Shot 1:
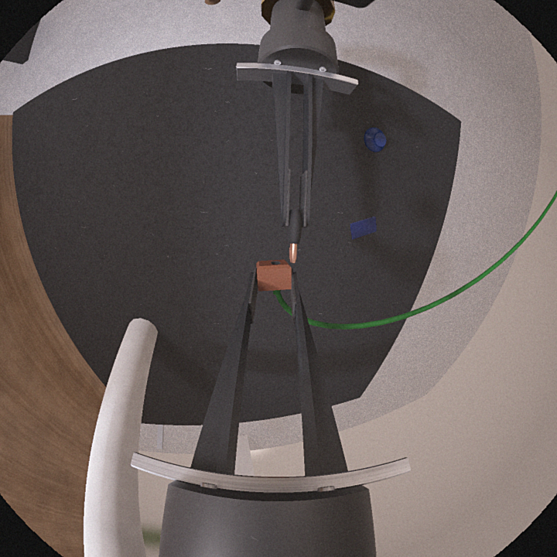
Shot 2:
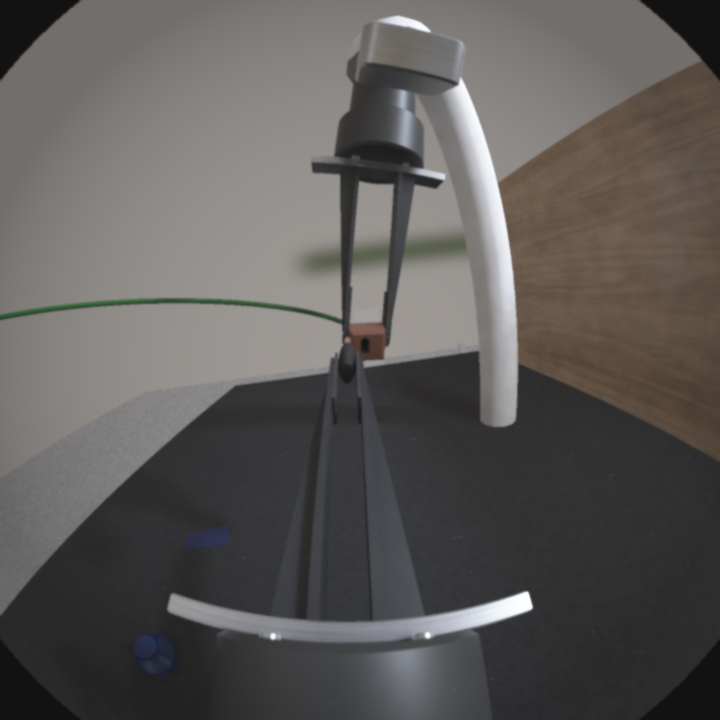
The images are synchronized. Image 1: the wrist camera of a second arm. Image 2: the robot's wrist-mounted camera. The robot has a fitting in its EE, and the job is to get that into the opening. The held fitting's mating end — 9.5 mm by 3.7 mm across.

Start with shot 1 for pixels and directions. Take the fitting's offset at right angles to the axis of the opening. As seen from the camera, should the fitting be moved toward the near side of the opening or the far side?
far
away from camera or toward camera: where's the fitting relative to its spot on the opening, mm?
toward camera, 3 mm
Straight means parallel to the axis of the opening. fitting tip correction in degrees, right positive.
4
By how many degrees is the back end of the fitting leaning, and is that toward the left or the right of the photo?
4°, toward the right.
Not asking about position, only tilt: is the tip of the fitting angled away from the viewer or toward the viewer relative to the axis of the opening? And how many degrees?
5° toward
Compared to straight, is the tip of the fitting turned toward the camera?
Yes
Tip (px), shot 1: (292, 262)
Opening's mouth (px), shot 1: (275, 262)
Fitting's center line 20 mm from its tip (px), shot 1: (294, 231)
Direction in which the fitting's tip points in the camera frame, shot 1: [-0.04, 0.98, 0.18]
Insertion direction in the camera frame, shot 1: [0.04, 0.96, 0.28]
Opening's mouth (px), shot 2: (365, 346)
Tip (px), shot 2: (347, 341)
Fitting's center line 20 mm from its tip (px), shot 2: (347, 359)
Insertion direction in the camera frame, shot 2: [-0.11, -0.46, 0.88]
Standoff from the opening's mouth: 0 mm
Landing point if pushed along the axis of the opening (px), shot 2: (347, 341)
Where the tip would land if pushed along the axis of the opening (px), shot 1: (292, 263)
